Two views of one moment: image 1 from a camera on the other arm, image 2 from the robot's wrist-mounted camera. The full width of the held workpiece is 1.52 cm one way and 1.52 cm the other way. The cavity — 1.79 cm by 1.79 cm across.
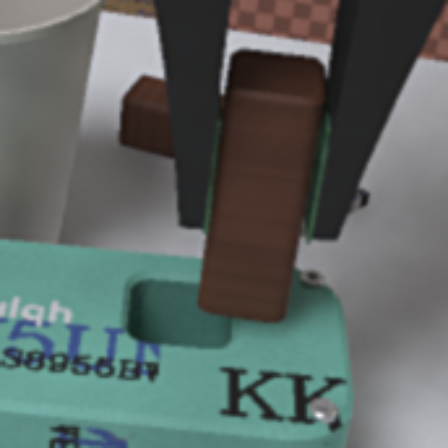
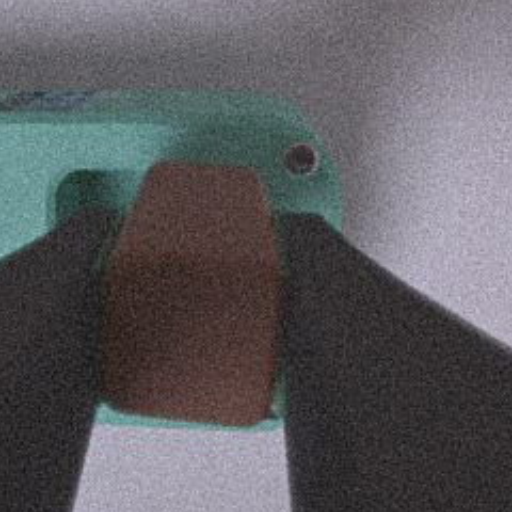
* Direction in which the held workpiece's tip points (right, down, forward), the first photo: [-0.04, 0.83, 0.55]
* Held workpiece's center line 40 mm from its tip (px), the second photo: (190, 327)
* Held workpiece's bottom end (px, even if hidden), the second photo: (199, 220)
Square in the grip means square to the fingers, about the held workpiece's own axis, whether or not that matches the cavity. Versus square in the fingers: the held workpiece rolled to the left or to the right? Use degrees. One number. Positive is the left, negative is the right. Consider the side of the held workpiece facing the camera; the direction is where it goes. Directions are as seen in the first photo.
4.1
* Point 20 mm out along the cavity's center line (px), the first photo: (190, 213)
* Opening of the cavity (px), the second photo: (120, 236)
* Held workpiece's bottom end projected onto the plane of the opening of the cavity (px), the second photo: (200, 216)
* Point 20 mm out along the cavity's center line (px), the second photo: (100, 281)
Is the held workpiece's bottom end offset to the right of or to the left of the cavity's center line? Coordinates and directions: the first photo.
Right
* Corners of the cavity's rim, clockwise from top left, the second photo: (53, 170), (188, 172), (186, 302), (55, 298)
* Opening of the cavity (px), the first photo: (180, 308)
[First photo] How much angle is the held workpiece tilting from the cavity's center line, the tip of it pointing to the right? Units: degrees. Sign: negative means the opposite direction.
-0.6
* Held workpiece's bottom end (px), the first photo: (242, 294)
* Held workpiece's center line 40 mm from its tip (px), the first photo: (273, 93)
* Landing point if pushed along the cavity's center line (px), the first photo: (241, 303)
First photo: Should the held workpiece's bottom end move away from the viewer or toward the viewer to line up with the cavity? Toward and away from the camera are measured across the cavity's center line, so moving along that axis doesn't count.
Toward
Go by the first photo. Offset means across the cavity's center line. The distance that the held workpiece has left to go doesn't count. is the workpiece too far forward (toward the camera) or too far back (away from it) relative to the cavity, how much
too far back, 3.7 mm
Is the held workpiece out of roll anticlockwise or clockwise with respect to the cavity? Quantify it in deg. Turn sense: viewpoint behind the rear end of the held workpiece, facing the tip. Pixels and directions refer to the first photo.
Clockwise, 4.1°
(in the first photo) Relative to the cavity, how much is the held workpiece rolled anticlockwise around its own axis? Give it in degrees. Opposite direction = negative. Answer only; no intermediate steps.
-4.1
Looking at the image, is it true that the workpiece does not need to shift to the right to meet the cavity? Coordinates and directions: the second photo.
Yes
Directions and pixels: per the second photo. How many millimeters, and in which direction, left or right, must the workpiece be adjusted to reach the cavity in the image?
10.5 mm, left
